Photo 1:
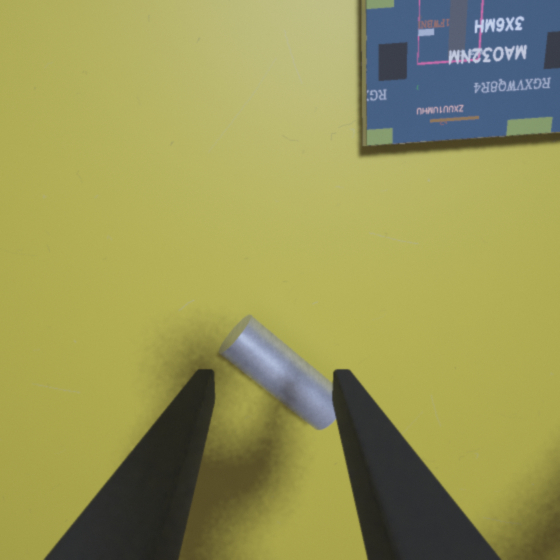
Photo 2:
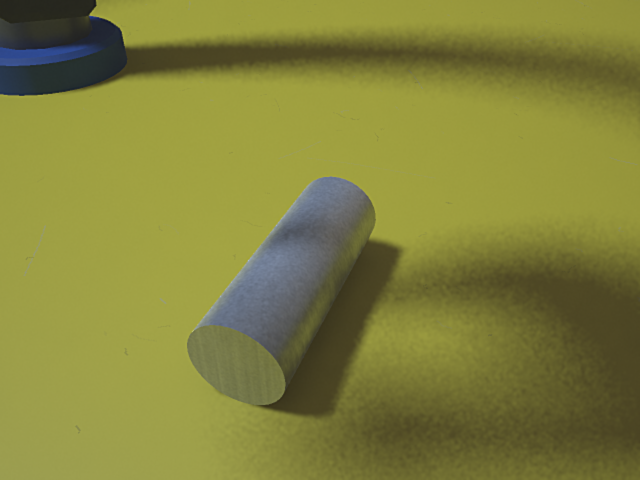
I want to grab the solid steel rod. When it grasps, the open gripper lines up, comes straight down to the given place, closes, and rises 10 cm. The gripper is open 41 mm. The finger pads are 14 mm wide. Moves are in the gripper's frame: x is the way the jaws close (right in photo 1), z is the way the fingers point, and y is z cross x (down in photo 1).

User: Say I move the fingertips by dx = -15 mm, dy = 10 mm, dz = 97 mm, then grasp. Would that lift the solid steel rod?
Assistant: No
